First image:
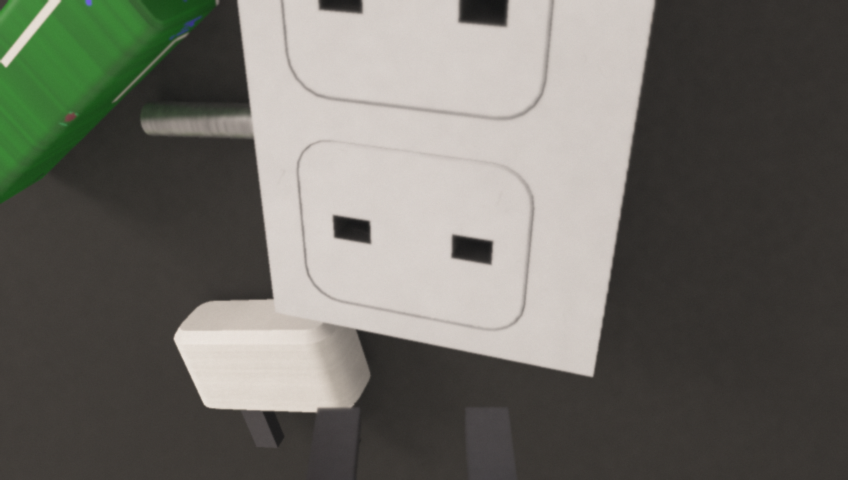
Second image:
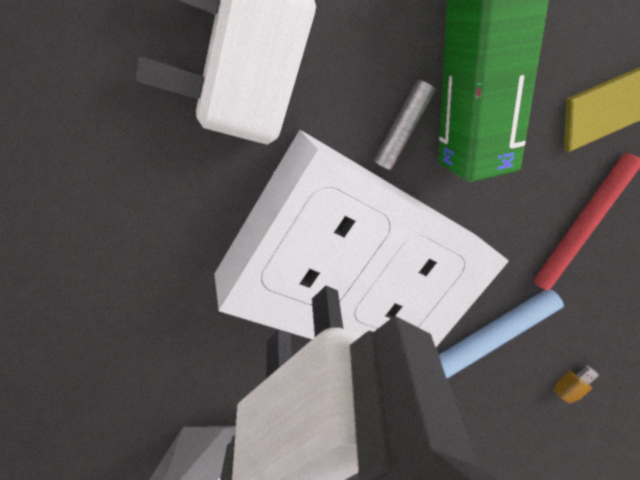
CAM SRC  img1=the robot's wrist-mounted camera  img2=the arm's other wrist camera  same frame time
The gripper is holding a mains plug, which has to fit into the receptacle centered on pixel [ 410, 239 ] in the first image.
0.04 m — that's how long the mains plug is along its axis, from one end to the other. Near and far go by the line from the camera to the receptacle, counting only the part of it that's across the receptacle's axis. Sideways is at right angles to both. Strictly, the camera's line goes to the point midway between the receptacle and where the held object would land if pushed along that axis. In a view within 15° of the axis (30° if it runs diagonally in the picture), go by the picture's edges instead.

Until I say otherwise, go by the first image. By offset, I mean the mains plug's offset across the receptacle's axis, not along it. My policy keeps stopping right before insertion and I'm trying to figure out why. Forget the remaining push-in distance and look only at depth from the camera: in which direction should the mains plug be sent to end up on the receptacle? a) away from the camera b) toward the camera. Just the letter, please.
b
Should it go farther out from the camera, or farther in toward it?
Farther in toward the camera, 9 mm.
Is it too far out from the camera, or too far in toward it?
Too far out from the camera, 9 mm.
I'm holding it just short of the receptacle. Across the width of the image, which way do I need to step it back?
To the left.
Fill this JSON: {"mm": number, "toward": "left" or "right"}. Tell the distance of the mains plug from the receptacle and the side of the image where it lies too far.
{"mm": 14, "toward": "right"}
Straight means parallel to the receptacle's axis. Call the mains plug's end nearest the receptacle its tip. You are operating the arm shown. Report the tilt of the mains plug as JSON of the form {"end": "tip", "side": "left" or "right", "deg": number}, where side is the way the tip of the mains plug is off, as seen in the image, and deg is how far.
{"end": "tip", "side": "left", "deg": 16.8}
